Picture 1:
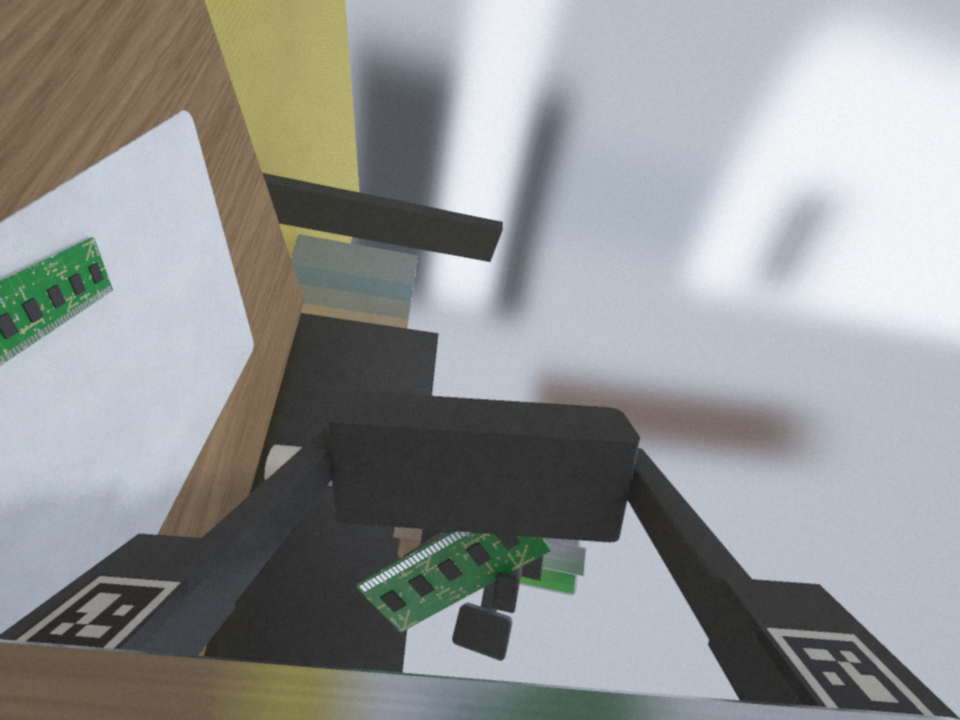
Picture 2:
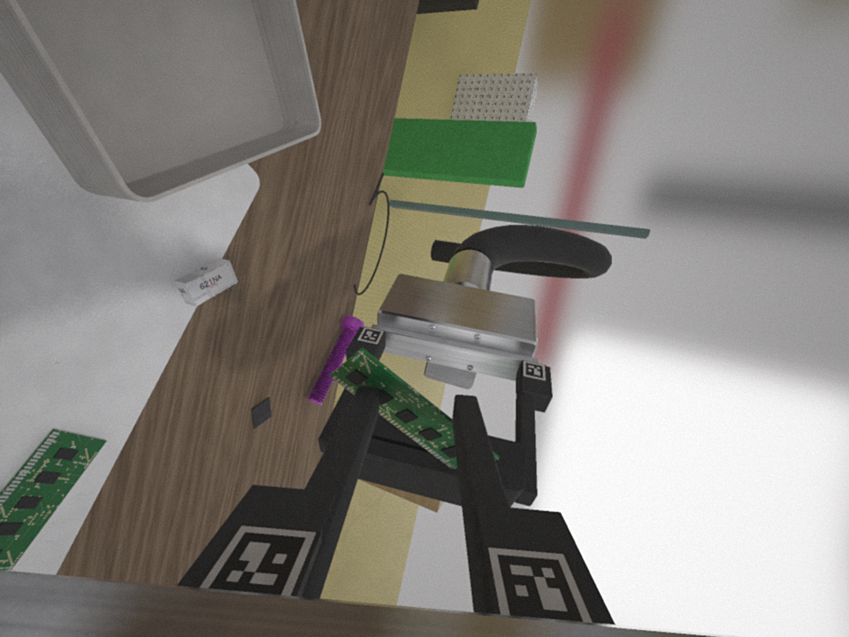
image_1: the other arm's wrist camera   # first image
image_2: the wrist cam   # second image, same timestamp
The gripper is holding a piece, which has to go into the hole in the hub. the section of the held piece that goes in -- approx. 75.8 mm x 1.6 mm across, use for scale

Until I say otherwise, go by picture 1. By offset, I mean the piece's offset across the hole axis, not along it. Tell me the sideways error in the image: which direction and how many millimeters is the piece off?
Left, 10 mm
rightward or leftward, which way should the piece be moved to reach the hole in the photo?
rightward
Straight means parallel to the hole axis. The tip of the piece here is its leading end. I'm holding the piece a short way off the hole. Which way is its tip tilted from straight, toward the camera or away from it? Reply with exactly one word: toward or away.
toward
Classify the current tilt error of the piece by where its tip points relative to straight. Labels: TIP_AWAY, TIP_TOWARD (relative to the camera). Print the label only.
TIP_TOWARD
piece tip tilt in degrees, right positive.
-33.3
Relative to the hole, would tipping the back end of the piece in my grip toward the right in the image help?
No
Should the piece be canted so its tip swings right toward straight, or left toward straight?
Right
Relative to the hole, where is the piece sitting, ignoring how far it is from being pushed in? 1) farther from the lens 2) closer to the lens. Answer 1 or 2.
1
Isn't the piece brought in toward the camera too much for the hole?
No
